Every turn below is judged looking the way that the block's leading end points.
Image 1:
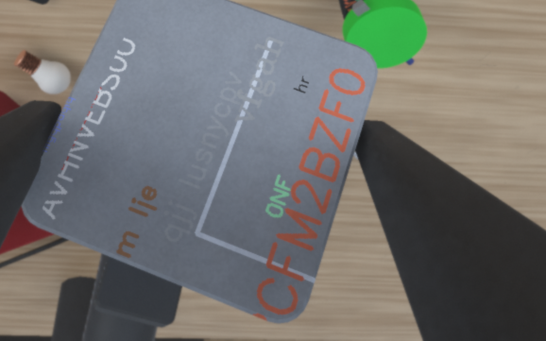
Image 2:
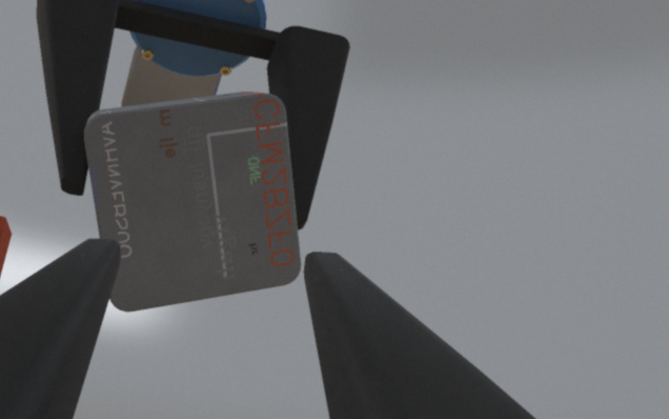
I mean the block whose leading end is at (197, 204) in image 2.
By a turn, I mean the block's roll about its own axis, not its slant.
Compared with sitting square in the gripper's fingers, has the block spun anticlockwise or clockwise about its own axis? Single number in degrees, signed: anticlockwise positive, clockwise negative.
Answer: -18
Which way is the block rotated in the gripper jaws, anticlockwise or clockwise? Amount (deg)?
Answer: 18° clockwise
